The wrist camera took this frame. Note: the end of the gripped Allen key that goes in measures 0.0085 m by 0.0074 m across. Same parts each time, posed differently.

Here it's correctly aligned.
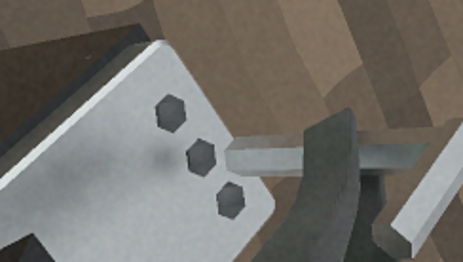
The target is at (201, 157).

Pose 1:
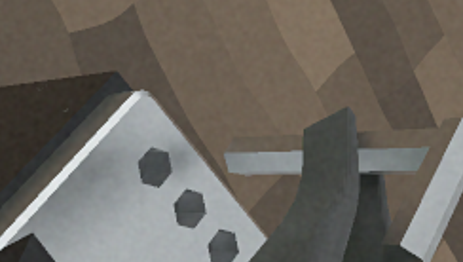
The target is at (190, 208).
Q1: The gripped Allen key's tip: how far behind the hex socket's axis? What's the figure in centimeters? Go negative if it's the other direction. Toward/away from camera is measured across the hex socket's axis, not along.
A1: +0.45
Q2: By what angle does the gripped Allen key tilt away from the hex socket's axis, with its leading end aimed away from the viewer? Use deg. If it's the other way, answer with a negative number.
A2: 0
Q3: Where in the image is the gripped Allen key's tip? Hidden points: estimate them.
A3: (237, 156)

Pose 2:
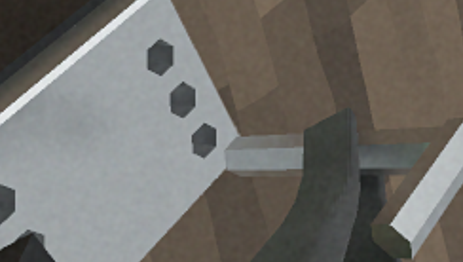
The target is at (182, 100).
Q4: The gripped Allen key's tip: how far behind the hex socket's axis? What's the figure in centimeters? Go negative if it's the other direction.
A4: -0.52
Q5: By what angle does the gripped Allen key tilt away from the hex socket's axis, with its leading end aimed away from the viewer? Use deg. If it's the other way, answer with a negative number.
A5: +8
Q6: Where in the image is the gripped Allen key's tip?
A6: (237, 156)

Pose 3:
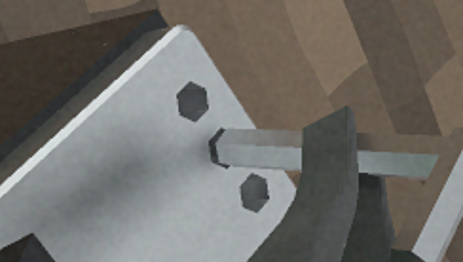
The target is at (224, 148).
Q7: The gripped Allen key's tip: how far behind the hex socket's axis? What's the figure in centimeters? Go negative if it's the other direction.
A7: +0.01
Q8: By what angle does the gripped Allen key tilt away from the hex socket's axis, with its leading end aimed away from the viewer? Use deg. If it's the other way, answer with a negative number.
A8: -3
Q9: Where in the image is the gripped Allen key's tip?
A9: (228, 147)

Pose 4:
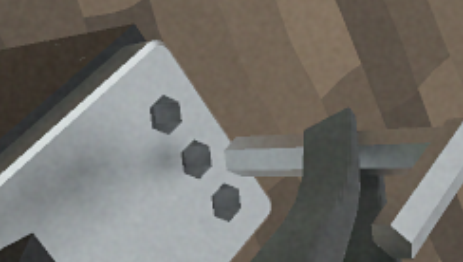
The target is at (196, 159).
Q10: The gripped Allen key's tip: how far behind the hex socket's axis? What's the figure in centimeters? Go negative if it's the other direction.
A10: +0.17
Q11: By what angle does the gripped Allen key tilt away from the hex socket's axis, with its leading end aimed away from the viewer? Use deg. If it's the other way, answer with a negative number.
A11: 0
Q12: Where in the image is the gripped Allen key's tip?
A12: (237, 156)
